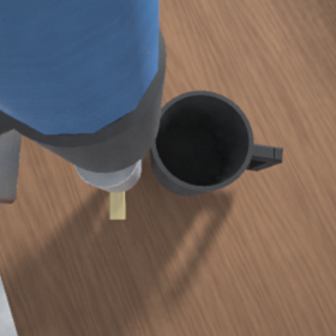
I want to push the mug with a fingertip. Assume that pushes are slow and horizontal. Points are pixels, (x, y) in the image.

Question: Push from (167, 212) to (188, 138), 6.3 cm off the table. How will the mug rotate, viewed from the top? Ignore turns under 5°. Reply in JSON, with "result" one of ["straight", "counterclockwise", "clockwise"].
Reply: {"result": "clockwise"}
